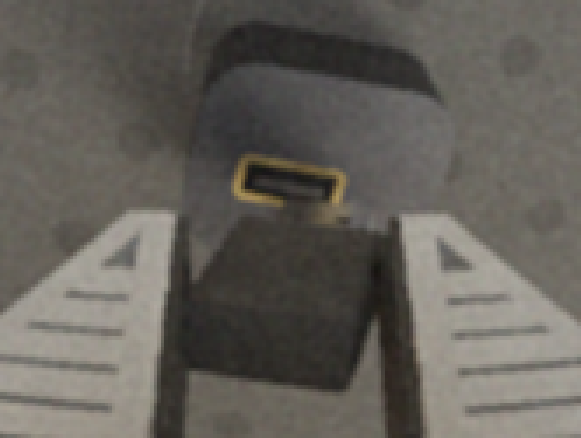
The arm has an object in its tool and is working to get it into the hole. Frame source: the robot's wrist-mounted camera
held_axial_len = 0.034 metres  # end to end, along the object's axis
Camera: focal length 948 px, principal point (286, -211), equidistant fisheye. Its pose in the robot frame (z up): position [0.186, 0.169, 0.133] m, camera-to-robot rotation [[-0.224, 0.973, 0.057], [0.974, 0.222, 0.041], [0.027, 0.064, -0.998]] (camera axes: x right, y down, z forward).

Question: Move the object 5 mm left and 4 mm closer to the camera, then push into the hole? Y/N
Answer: No. Tilt the object's back end 14.4° right and 6.8° farther from the camera, pivoting on its leading end. Turn it 12.2° clockwise, as seen from its back end. Then make that move, and slide it straight in.

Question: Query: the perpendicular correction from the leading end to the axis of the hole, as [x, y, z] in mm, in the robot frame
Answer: [-2.2, -5.9, 0.0]

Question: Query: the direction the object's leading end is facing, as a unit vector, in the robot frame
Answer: [0.03, 0.27, -0.96]

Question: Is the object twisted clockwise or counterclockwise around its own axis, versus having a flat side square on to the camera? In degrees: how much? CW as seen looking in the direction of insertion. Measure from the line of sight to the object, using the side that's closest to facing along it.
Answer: counterclockwise, 21.1°

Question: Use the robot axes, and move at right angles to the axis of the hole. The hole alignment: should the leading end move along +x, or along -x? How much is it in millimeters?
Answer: -x, 2 mm
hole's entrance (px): (289, 184)
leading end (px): (330, 216)
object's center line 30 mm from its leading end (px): (274, 327)
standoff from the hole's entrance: 3 mm
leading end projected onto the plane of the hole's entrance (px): (328, 206)
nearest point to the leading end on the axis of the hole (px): (290, 194)
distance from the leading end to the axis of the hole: 6 mm
